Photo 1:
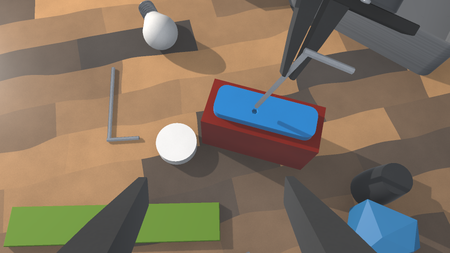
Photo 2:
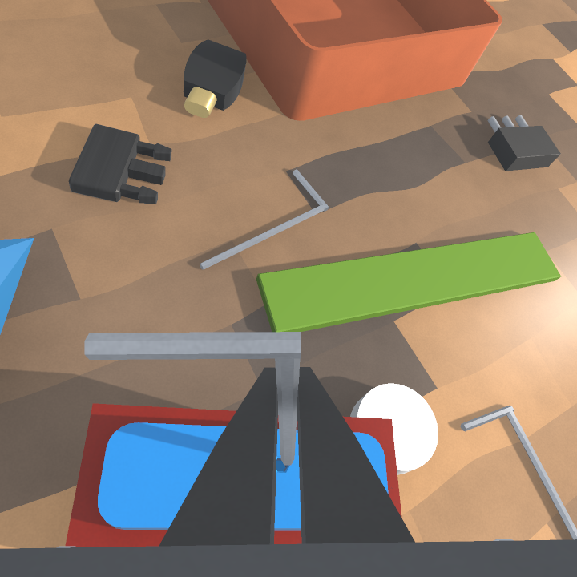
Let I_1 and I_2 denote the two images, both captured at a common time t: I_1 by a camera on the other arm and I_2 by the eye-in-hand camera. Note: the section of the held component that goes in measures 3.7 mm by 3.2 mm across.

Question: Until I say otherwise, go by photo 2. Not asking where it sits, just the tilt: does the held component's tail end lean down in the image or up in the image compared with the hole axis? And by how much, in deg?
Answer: 0 degrees

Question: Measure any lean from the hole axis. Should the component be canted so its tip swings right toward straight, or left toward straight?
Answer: Left

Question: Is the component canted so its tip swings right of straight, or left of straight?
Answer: Right
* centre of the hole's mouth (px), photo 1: (254, 111)
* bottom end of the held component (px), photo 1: (256, 106)
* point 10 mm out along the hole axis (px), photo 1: (256, 105)
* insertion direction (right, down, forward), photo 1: [-0.04, 0.38, 0.92]
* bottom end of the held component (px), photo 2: (287, 459)
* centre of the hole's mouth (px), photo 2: (281, 464)
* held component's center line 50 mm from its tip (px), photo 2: (287, 404)
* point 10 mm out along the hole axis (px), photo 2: (289, 457)
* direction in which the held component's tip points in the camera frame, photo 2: [-0.02, 0.50, 0.86]
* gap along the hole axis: 8.6 mm
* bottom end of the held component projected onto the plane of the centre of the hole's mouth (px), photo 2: (281, 464)
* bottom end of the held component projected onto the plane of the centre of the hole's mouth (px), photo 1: (255, 111)

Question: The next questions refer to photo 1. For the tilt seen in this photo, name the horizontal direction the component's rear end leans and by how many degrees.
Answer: Right, 13°

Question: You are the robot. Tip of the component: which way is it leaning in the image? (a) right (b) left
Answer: b
